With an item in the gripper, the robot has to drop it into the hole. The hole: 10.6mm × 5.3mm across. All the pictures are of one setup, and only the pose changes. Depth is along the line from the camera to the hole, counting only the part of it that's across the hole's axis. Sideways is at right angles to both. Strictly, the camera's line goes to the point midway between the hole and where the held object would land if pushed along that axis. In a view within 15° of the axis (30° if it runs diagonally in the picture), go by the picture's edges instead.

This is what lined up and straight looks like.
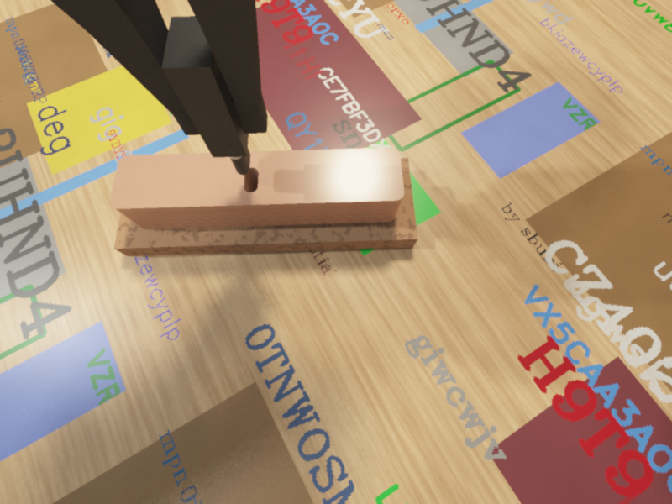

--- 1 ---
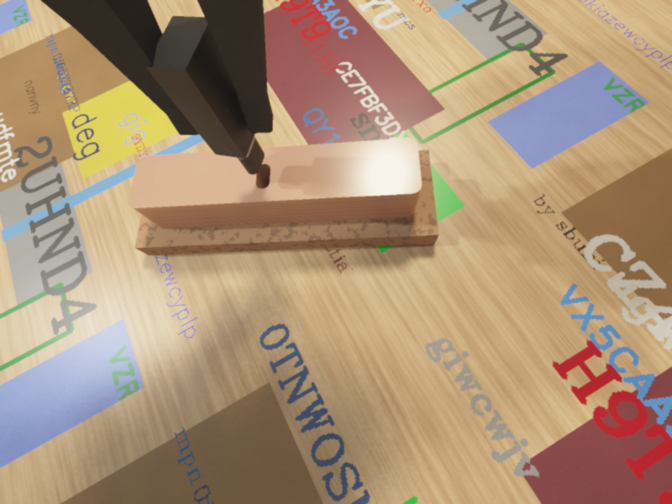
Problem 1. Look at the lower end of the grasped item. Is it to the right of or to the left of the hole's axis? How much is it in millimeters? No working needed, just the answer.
0.1 mm right
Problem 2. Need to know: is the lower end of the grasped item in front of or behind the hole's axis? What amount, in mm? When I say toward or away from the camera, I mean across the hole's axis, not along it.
0.4 mm in front
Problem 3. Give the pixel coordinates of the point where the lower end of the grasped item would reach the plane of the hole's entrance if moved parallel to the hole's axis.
[263, 176]
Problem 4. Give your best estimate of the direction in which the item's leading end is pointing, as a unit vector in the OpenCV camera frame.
[0.15, 0.33, 0.93]
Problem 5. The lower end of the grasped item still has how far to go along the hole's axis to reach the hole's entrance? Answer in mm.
8.7 mm

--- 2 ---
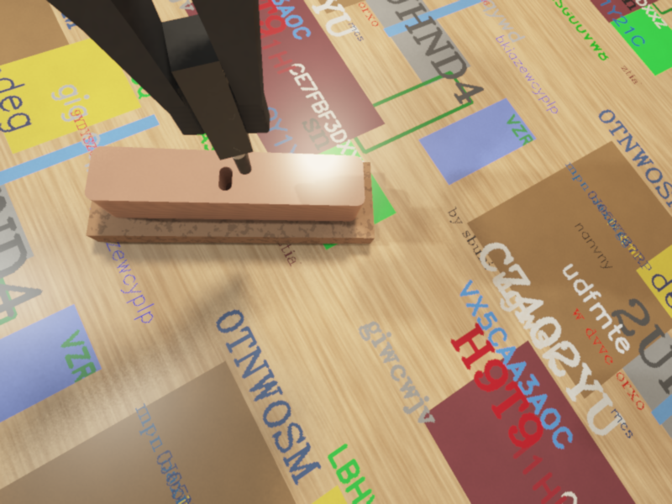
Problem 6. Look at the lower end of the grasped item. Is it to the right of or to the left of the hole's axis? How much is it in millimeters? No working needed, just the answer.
8.1 mm right
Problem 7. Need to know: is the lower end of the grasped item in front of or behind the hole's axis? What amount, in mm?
7.4 mm in front
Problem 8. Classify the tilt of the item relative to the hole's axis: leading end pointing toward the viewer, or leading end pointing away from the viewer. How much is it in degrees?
7° toward
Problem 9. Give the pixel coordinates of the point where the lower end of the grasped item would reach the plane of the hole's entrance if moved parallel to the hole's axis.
[250, 189]
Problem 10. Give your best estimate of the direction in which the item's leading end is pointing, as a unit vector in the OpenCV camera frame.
[0.00, 0.33, 0.94]
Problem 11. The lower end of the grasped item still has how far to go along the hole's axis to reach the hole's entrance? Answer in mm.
20.7 mm

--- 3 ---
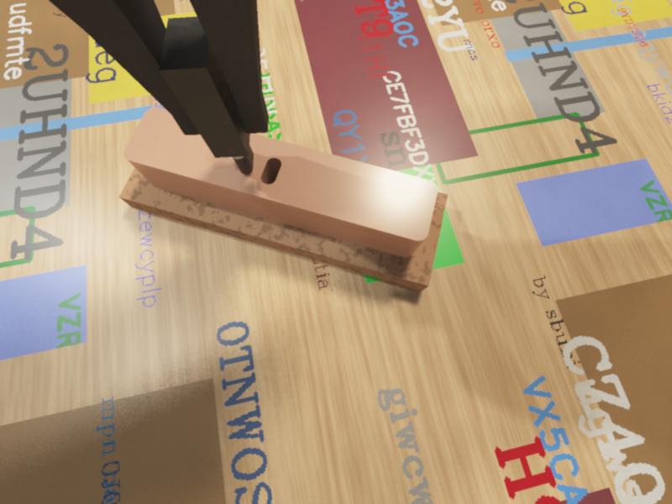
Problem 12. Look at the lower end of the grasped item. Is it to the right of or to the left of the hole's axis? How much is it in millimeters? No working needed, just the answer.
6.9 mm left
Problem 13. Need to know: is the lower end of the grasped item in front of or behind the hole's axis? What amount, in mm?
5.6 mm behind
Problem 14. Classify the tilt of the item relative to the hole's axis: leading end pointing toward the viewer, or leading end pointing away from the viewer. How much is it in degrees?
2° toward
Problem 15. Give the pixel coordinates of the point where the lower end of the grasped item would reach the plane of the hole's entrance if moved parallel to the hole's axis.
[247, 163]
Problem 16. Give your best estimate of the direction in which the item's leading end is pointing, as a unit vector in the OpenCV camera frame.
[0.04, 0.32, 0.95]
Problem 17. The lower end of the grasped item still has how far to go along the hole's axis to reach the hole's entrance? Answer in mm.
0.4 mm

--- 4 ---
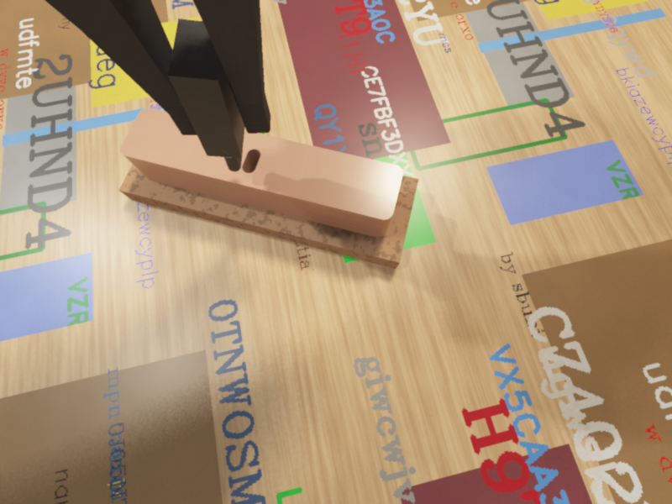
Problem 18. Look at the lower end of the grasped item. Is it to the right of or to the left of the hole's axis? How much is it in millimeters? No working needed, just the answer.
4.9 mm left
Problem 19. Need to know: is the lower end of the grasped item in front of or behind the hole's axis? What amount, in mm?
4.4 mm in front
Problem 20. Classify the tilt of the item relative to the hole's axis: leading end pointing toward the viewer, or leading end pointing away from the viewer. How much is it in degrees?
5° away
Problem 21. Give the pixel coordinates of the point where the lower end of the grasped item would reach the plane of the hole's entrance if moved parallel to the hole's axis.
[243, 175]
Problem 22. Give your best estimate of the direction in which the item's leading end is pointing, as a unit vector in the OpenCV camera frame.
[-0.11, 0.26, 0.96]
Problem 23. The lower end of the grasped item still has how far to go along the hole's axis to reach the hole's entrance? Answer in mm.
10.6 mm

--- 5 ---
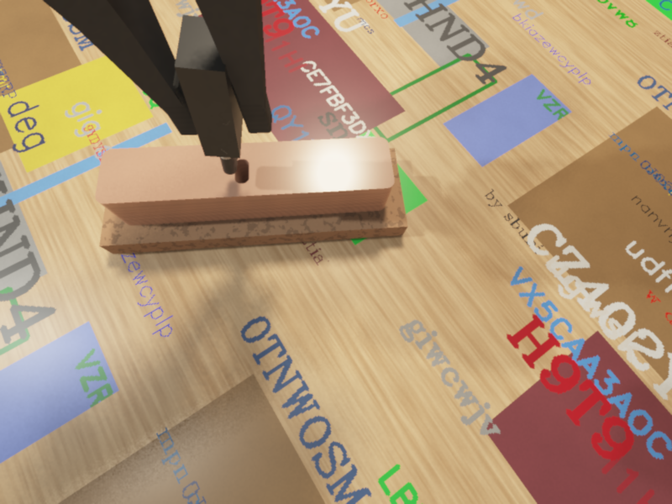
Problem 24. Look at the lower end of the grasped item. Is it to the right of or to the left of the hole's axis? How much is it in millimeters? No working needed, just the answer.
2.6 mm left
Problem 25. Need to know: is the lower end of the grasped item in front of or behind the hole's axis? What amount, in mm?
1.8 mm in front
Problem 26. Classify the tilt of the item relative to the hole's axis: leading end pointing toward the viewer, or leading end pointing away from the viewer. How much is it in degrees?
3° away
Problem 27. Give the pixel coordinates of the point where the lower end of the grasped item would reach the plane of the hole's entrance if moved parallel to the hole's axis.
[236, 177]
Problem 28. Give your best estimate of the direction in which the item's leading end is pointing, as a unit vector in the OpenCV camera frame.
[-0.16, 0.33, 0.93]
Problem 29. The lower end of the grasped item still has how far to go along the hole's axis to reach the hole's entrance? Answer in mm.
9.2 mm

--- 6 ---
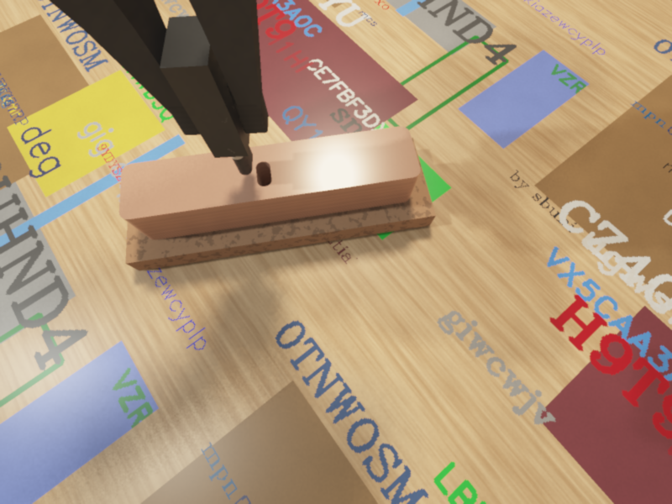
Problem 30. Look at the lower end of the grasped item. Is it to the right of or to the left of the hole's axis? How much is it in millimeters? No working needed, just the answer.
4.4 mm left
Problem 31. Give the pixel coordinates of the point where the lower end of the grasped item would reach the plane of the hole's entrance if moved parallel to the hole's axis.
[251, 174]
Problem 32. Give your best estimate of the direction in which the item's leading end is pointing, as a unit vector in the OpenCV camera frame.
[0.03, 0.34, 0.94]
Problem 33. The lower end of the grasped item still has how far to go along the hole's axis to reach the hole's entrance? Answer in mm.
6.9 mm

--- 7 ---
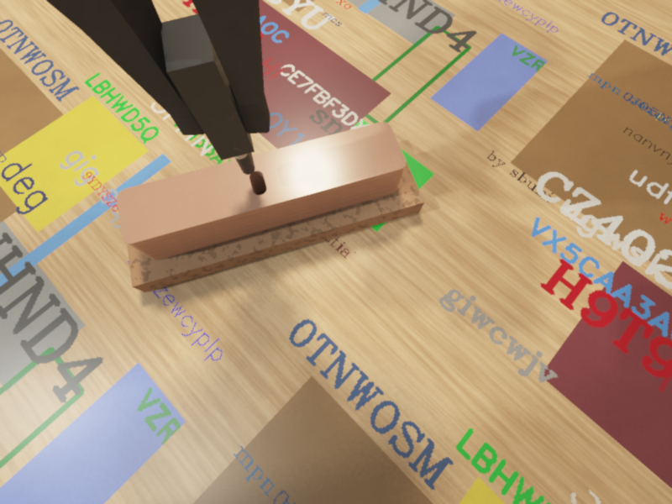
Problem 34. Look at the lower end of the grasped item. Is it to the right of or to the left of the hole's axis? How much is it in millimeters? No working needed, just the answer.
0.8 mm left
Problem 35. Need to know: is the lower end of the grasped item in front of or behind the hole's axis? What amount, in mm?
1.2 mm behind
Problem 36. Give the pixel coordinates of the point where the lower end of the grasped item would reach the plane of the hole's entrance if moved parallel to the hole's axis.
[255, 181]
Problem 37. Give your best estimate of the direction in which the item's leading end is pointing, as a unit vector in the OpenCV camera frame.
[0.04, 0.33, 0.94]
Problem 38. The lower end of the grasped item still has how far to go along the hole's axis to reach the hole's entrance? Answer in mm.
11.7 mm
